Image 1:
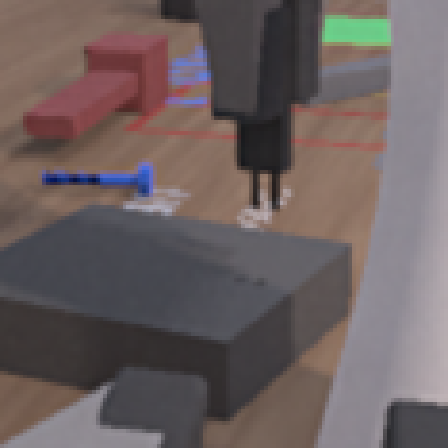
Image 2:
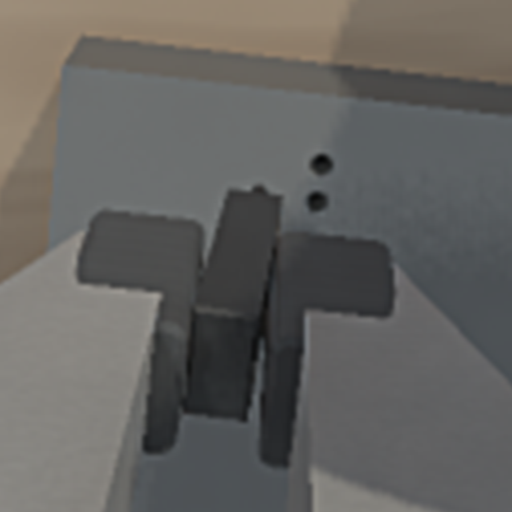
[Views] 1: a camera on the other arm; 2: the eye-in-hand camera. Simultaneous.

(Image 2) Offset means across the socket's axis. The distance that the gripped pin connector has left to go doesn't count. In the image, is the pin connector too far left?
Yes
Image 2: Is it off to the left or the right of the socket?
left
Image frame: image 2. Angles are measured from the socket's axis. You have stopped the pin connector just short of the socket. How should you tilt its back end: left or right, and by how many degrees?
Right, 2°
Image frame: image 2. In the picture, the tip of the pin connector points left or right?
right
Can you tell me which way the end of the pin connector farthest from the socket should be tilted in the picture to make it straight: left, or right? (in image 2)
Right
